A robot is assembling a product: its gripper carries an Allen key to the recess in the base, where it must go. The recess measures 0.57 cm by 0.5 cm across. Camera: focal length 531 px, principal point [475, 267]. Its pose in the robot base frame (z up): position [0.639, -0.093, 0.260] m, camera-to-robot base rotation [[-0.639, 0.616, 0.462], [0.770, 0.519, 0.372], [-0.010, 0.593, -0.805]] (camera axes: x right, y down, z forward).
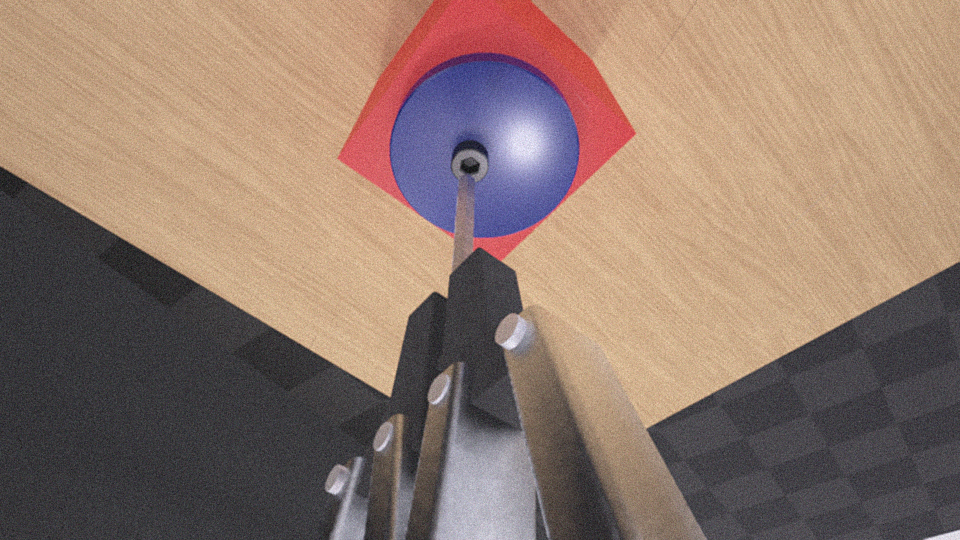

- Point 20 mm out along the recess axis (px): [468, 197]
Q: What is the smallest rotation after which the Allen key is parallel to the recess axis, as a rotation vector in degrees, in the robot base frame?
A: [0, 0, 0]
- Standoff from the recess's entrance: 16.6 mm
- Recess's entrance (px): [469, 166]
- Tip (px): [466, 181]
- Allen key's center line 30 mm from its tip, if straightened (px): [463, 238]
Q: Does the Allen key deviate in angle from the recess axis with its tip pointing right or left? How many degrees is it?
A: 0 degrees
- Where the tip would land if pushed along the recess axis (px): [467, 156]
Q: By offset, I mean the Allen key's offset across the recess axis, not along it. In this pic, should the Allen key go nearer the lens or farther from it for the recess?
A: Farther
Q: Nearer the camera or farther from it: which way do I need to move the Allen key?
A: Farther from it.
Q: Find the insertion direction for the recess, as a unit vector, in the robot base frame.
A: [0.00, 0.00, -1.00]
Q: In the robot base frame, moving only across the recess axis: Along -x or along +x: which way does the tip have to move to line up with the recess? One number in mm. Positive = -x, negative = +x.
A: -2.3
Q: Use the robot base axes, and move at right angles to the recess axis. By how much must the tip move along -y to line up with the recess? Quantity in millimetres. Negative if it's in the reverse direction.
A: -2.7
